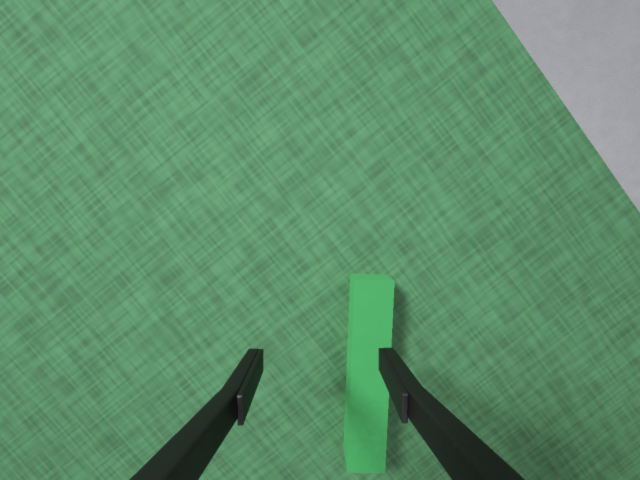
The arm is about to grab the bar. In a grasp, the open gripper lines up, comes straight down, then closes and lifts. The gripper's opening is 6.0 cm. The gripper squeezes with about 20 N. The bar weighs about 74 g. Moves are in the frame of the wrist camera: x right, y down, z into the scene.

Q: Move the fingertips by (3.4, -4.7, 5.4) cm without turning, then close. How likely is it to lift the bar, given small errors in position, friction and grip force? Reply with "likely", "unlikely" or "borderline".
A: unlikely
